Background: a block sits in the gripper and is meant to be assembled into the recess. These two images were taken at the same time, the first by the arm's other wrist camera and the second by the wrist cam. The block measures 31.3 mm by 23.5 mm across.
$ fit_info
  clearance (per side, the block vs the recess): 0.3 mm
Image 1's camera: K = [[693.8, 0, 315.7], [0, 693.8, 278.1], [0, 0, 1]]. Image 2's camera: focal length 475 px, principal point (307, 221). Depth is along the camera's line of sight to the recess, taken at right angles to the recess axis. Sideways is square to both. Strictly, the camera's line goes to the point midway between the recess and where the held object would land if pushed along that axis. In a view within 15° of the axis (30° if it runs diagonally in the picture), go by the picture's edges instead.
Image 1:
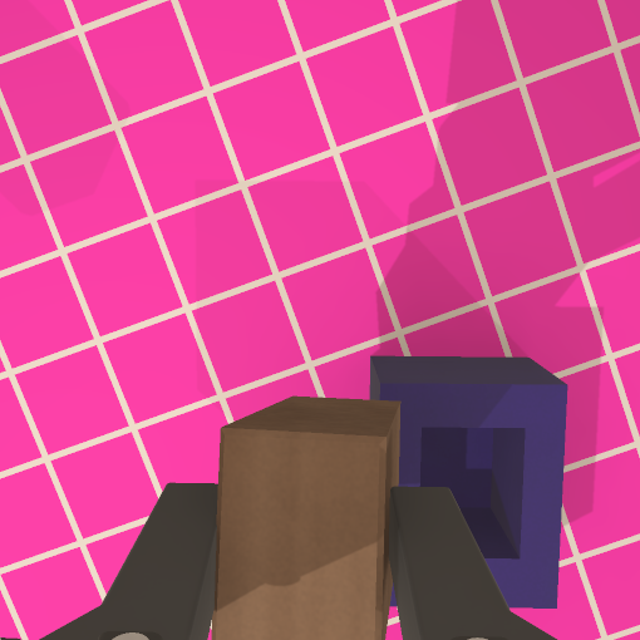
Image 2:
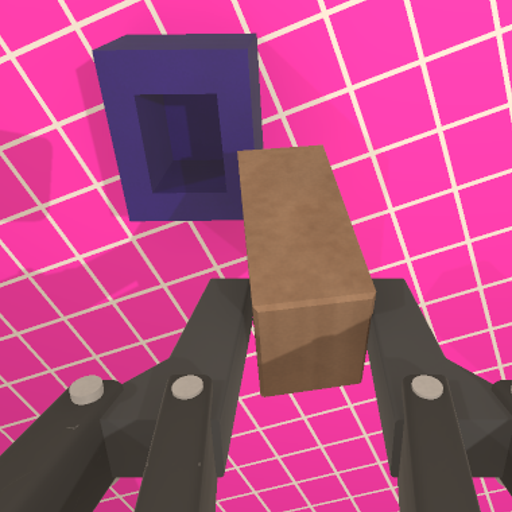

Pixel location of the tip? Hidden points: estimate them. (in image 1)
(344, 471)
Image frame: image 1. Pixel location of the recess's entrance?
(471, 493)
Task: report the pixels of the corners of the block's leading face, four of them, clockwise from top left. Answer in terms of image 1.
(297, 399), (396, 404), (393, 545), (292, 537)
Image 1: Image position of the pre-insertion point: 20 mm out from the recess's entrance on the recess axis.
(492, 533)
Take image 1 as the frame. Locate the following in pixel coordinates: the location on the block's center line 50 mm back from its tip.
(304, 536)
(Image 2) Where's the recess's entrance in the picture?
(182, 146)
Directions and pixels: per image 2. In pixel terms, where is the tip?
(281, 192)
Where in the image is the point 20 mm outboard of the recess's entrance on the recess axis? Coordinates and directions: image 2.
(166, 172)
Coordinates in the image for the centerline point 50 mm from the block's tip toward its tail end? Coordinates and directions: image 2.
(309, 328)
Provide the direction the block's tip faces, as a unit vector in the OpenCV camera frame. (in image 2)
[-0.16, -0.64, 0.75]
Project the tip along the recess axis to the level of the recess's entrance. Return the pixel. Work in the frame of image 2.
(283, 175)
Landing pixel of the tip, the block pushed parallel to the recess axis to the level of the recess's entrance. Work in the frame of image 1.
(342, 451)
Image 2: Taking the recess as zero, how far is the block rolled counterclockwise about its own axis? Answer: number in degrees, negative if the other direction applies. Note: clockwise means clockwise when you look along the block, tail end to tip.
-1
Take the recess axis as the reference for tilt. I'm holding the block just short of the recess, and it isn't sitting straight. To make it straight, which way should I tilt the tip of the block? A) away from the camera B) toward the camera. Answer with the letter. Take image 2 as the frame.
A
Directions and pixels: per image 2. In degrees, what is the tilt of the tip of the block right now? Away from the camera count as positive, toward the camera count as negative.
-7°
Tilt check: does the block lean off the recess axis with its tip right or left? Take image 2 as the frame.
left
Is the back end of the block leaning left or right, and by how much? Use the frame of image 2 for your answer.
Right, 12°
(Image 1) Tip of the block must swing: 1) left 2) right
1
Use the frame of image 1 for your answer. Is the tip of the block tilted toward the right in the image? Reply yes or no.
yes
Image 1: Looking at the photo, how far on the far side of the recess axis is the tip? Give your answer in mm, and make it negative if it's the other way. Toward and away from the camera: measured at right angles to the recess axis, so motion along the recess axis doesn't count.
-20
